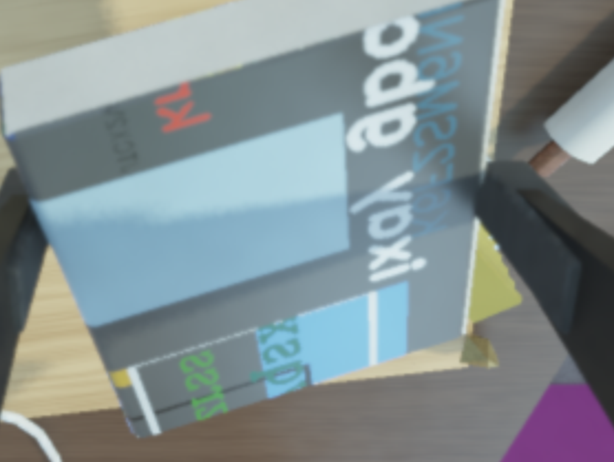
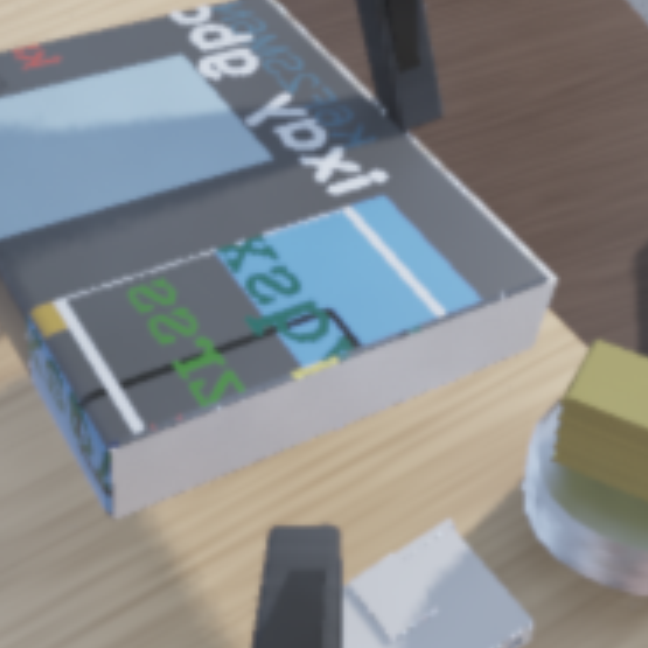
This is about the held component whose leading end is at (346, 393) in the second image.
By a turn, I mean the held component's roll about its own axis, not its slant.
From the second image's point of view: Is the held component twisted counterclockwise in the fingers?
no
